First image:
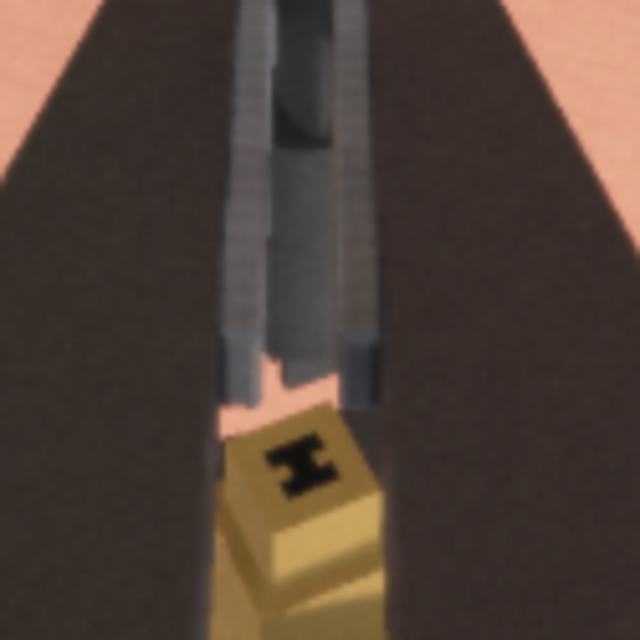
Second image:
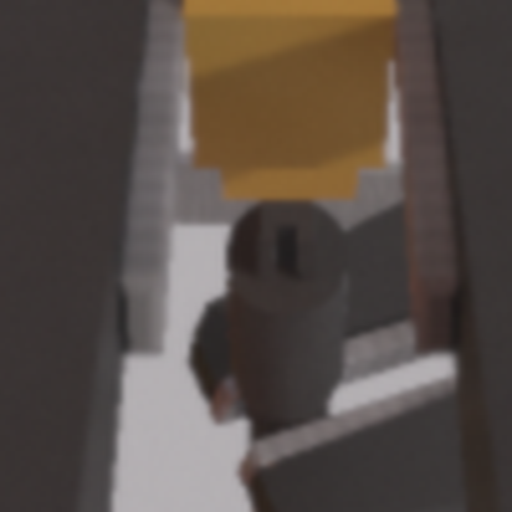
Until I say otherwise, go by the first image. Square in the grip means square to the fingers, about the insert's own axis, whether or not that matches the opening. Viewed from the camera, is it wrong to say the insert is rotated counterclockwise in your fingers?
No
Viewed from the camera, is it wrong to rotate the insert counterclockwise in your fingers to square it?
Yes
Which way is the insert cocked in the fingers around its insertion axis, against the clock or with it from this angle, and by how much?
Against the clock, 25°
